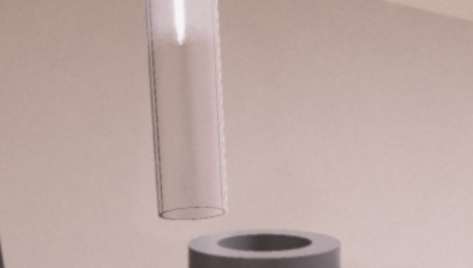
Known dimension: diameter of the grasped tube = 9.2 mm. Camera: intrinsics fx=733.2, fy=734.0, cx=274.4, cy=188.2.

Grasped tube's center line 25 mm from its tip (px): (182, 21)
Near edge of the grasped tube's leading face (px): (191, 219)
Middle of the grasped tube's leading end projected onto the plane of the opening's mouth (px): (192, 216)
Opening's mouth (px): (264, 242)
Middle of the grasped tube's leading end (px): (192, 213)
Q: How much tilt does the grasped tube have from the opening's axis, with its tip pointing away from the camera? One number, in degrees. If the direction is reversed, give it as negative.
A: 2
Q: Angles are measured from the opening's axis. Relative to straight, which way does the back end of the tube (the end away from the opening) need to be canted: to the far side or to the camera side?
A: Far side
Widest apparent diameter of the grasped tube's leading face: 69 px
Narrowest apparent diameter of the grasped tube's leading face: 13 px
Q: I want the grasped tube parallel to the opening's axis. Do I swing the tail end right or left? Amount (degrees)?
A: Right, 2°
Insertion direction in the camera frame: [0.00, 0.99, 0.11]
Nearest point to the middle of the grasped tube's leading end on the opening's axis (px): (264, 238)
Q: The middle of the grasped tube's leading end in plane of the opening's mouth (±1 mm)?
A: Yes
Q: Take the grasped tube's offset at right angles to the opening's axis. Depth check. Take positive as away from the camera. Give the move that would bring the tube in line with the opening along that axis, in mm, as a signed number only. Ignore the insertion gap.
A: -19.7
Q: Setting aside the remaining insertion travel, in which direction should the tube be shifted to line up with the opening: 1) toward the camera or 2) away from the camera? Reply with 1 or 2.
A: 1
